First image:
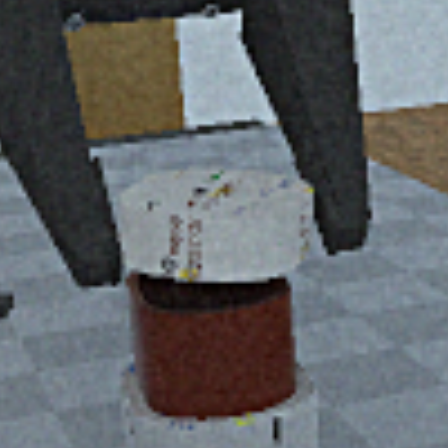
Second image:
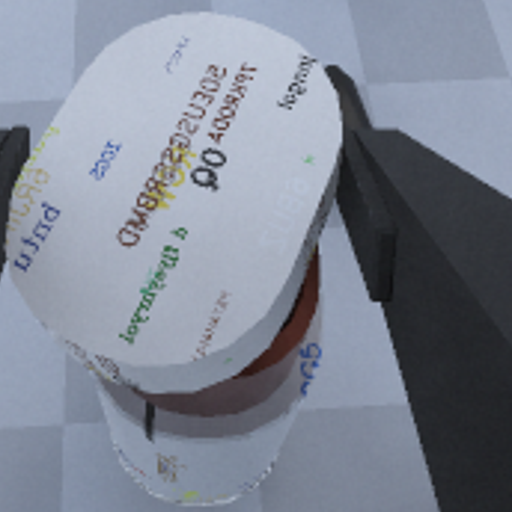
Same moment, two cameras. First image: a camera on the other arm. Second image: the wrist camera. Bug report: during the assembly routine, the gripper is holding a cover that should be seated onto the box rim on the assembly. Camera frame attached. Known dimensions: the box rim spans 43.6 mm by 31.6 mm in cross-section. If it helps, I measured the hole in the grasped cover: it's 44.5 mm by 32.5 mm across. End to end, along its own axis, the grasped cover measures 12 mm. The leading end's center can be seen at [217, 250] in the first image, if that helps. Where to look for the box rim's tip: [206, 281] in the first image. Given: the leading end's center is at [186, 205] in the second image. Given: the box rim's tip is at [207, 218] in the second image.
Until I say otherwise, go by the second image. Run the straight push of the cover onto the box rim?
No. Tilt the cover's top 7° right, pivoting on its leading end. Turn it 24° counterclockwise, as seen from its top. Shift the cover 3 mm right and 1 mm to the far side. Then guide it straight on.
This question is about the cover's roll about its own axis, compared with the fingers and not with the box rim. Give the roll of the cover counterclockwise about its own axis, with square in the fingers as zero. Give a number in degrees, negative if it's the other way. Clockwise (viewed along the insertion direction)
-26
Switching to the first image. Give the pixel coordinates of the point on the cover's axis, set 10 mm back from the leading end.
[219, 202]
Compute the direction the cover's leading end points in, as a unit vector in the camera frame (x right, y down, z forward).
[-0.05, 0.97, 0.23]
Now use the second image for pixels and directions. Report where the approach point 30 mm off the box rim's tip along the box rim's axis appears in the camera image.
[213, 114]
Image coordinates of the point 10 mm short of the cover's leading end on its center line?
[178, 172]
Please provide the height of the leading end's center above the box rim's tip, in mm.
6 mm
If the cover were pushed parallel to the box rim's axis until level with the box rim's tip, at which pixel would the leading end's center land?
[186, 223]
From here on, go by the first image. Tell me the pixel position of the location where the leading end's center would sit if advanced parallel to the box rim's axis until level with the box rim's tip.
[219, 278]
